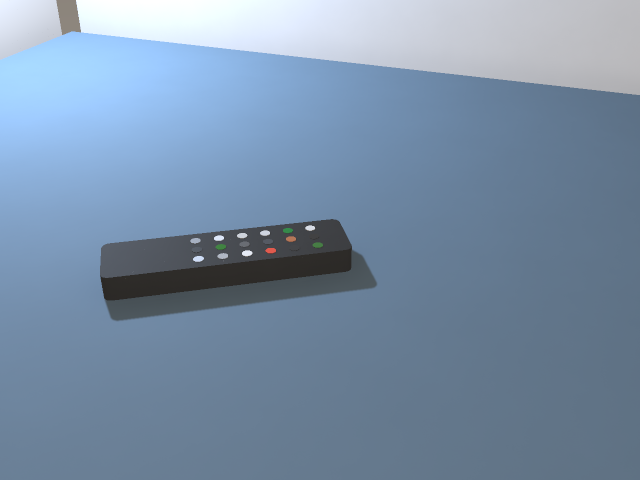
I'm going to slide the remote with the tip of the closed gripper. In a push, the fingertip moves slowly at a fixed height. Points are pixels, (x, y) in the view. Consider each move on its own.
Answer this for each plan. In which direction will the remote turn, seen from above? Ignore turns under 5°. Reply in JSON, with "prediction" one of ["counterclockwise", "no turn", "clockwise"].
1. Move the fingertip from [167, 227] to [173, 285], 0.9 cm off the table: {"prediction": "counterclockwise"}
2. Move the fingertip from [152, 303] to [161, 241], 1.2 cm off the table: {"prediction": "clockwise"}
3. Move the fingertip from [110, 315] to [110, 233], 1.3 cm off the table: {"prediction": "clockwise"}
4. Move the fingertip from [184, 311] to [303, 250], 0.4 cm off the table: {"prediction": "counterclockwise"}
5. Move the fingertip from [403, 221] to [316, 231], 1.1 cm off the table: {"prediction": "no turn"}
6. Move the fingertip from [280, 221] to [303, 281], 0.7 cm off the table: {"prediction": "clockwise"}
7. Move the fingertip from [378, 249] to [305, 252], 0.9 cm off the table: {"prediction": "no turn"}
